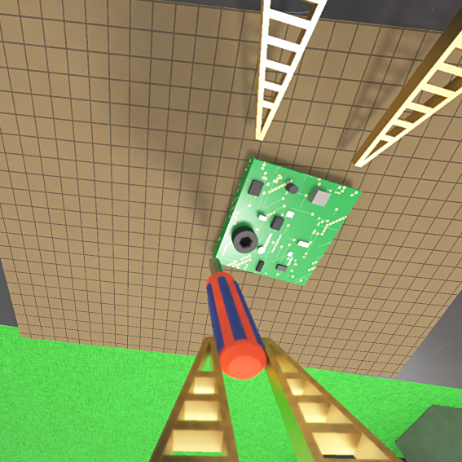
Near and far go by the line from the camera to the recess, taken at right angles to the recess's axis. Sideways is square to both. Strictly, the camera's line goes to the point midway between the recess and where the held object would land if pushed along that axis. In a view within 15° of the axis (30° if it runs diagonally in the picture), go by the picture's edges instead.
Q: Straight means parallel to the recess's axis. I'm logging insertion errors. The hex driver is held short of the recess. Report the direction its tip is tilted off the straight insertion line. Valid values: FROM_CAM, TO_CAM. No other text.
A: FROM_CAM
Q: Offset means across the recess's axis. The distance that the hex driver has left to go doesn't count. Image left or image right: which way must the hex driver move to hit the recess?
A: Image right
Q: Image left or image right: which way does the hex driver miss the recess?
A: Image left
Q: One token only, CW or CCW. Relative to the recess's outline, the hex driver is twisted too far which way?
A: CCW
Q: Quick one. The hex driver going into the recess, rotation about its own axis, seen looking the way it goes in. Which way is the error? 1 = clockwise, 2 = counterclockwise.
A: 2
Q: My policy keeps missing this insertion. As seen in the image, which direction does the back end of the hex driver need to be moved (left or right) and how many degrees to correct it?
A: Left, 3 degrees
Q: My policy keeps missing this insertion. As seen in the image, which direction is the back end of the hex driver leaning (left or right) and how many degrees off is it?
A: Right, 3 degrees
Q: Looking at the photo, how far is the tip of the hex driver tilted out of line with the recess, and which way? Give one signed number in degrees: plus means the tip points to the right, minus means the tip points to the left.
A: -3°
